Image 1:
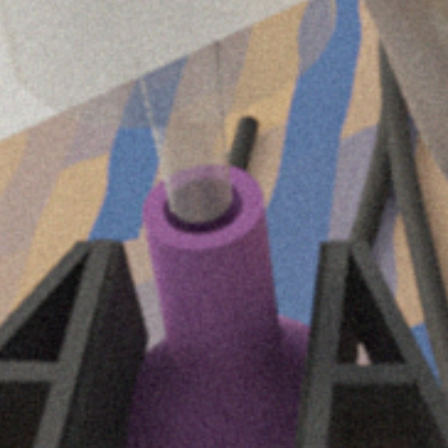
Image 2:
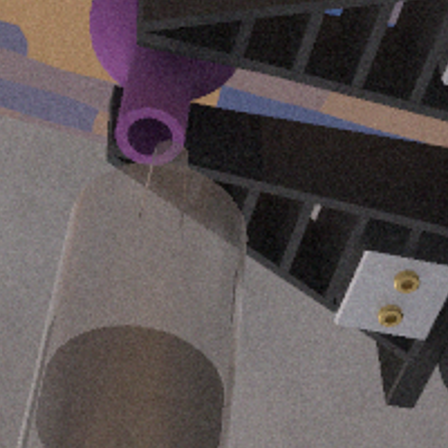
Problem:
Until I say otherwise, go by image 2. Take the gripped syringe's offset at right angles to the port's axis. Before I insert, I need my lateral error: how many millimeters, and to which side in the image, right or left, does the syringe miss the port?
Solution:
3.3 mm, right
